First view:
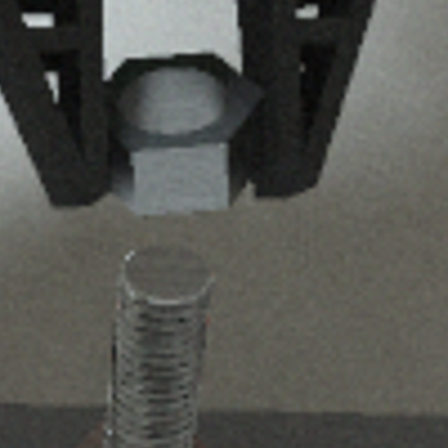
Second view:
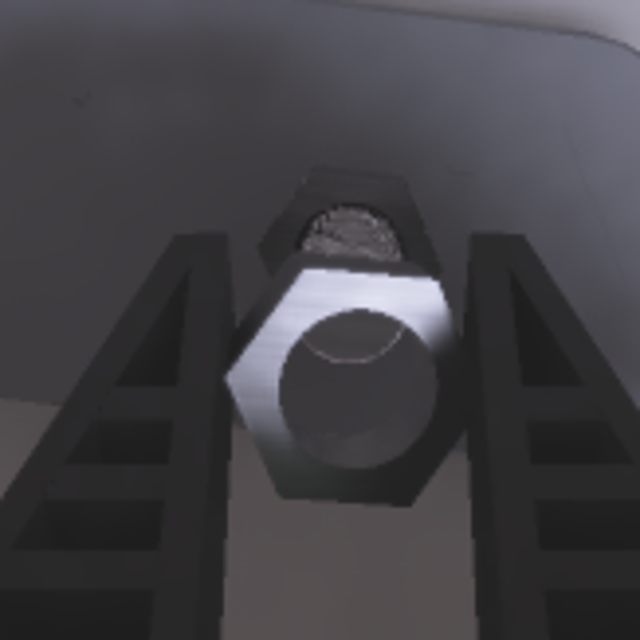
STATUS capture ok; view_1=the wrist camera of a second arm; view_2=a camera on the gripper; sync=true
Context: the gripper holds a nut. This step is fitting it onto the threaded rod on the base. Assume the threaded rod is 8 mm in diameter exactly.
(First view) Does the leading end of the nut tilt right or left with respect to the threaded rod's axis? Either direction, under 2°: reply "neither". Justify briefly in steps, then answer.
Leading end at (178, 167)
10 mm back along its center line: (171, 68)
If it were straight, that would be at (189, 67)
The difference has a component of 17.6 px left
At about 12.46 px/mm, that's 17.6 / 12.46 = 1.4 mm
Its back end leans asin(1.4 / 10) = 8° that way, so its leading end points right
Answer: right

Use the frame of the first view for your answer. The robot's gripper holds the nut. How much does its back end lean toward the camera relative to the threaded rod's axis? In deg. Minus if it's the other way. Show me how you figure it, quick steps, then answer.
If it were straight, the nut would be seen about 54° from end-on
It's seen about 53° from end-on
Its back end leans 54 - 53 = 1° toward the camera, so its leading end points away from the camera
Answer: 1

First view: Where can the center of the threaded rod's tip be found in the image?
(166, 271)

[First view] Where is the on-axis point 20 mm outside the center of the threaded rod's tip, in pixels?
(187, 76)

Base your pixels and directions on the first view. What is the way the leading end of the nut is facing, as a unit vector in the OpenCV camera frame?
[0.05, 0.82, 0.57]

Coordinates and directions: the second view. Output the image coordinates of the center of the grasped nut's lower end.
(341, 362)

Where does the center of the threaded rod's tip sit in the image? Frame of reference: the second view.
(350, 306)

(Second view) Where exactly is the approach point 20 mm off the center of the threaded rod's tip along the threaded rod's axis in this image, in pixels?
(350, 369)

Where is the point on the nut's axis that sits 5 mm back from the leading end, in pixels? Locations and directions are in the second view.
(353, 381)

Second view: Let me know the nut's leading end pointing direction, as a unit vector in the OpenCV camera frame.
[-0.14, -0.01, 0.99]

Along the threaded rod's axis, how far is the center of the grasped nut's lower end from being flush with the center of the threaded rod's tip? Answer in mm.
9.6 mm

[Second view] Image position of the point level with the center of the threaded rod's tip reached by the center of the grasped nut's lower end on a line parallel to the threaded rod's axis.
(341, 332)

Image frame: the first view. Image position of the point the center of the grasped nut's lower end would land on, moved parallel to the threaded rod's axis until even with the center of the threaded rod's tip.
(169, 258)

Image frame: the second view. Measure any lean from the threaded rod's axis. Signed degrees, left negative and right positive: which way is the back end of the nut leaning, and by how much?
+8°

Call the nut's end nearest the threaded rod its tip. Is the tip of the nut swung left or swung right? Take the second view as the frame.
It's swung left.
